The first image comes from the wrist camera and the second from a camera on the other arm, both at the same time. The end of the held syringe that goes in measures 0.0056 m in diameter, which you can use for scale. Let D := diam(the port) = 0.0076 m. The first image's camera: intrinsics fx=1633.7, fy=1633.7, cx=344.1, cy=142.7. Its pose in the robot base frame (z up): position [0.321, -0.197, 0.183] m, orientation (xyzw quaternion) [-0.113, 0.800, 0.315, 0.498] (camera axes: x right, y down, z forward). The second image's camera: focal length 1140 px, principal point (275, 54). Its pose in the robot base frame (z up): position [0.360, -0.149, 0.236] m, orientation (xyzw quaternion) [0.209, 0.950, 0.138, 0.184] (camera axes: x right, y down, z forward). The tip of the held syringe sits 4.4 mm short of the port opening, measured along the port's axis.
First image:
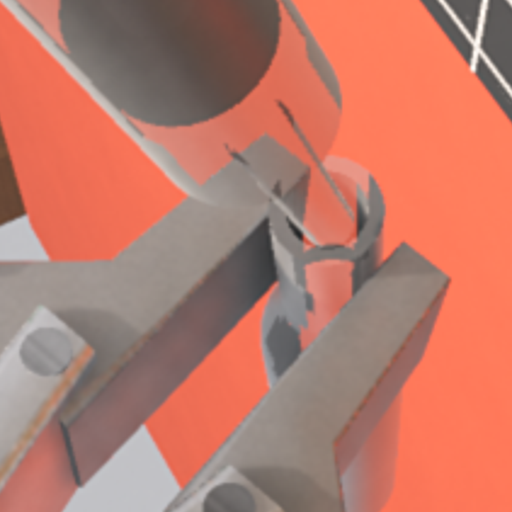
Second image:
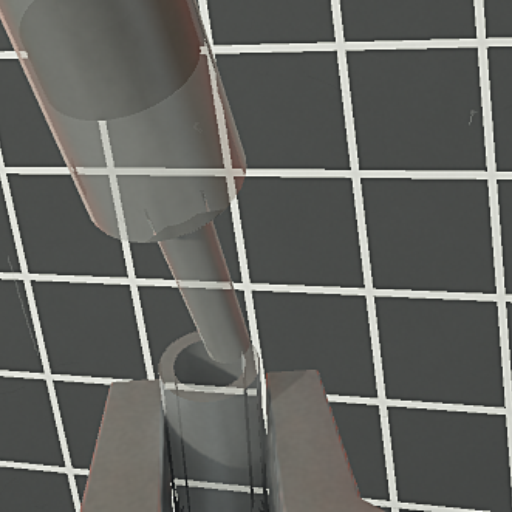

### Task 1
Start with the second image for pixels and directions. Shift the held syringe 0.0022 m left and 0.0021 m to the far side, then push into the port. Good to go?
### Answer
Not yet. Swing the held syringe's rear end 11 degrees right and 9 degrees to the far side, pivoting on its leading end. Then make that move, and slide it straight in.

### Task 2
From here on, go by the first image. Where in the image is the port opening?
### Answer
(326, 209)

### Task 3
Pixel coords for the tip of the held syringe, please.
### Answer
(329, 223)

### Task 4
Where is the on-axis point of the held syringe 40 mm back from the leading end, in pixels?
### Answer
(173, 19)

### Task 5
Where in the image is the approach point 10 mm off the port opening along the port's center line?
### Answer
(324, 168)

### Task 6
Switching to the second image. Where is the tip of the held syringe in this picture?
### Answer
(228, 344)

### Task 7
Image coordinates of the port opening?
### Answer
(209, 364)

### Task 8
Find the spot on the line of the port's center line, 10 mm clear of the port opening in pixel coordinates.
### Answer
(203, 290)

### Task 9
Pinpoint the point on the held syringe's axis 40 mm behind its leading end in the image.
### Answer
(113, 41)

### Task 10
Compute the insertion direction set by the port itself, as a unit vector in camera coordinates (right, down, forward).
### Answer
[0.04, 0.88, 0.48]

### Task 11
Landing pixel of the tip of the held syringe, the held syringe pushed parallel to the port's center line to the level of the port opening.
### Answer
(231, 376)

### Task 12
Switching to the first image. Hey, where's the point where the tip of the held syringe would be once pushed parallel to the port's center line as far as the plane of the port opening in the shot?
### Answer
(330, 240)

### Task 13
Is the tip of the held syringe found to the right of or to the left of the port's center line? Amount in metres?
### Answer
right, 0.0002 m
